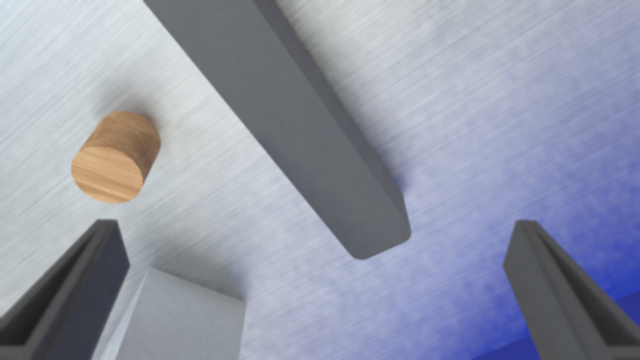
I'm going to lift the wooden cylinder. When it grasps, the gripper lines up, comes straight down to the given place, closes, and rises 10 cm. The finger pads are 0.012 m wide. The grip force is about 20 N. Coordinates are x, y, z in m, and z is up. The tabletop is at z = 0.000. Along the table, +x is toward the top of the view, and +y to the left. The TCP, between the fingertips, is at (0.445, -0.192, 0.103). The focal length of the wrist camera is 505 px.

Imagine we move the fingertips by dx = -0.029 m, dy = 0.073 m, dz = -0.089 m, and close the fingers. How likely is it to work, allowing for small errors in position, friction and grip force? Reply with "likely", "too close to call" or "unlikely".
likely

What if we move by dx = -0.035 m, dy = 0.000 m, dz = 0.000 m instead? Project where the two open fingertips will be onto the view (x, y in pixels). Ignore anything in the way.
(159, 358) and (475, 358)

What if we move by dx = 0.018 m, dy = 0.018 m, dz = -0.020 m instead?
(46, 108) and (409, 109)

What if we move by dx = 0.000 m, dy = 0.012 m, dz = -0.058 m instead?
(146, 102) and (403, 103)
